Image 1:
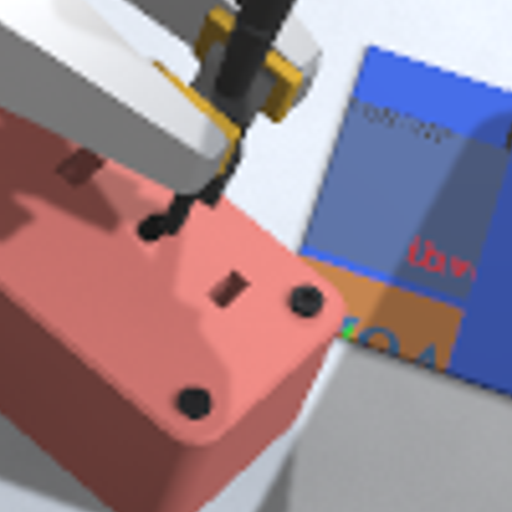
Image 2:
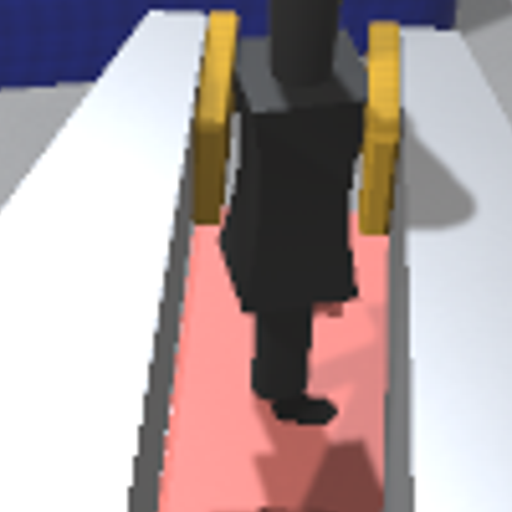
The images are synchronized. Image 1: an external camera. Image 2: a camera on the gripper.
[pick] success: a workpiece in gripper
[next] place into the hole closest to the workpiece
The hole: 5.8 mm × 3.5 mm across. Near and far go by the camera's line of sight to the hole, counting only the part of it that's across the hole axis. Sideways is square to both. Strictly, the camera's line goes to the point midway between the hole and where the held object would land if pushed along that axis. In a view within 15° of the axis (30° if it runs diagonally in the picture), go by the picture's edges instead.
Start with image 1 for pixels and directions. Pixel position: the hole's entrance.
[153, 227]

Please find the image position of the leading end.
[174, 221]

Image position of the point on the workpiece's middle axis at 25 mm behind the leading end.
[215, 123]

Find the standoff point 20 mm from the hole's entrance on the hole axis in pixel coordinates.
[182, 148]

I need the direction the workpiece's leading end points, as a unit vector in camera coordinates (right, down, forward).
[-0.05, 0.49, 0.87]

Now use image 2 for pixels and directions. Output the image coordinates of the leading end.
[279, 388]

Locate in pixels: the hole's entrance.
[304, 409]

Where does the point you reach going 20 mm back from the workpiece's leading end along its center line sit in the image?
[291, 214]

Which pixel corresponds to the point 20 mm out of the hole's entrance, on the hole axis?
[320, 241]

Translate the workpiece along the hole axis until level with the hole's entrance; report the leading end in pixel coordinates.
[278, 394]

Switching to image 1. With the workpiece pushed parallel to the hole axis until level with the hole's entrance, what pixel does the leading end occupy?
[173, 224]

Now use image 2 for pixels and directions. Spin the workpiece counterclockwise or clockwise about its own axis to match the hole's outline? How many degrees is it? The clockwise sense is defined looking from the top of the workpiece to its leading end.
Can't tell exactly from this view: somewhere between 21° clockwise and 7° counterclockwise. A closer look or another angle would help.

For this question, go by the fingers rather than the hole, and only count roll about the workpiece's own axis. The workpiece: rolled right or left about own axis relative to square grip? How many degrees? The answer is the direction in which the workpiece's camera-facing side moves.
Hard to tell from this view: somewhere between 5° left and 23° right. I'd look again from closer, or from another side.

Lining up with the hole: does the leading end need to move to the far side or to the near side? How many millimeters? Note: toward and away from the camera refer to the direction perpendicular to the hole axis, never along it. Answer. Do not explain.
1.5 mm to the near side

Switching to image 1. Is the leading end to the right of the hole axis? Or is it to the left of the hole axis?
right

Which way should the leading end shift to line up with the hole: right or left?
left
